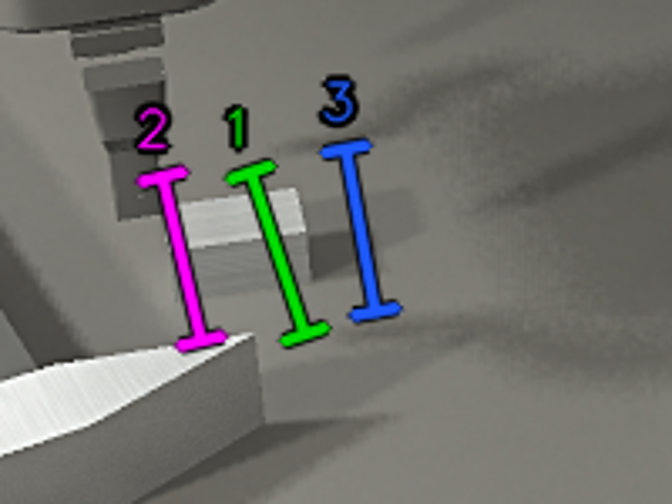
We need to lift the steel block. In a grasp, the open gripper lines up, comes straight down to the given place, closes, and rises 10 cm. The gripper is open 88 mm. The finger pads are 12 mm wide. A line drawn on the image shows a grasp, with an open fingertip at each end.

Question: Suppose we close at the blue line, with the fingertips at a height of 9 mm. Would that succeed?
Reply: No
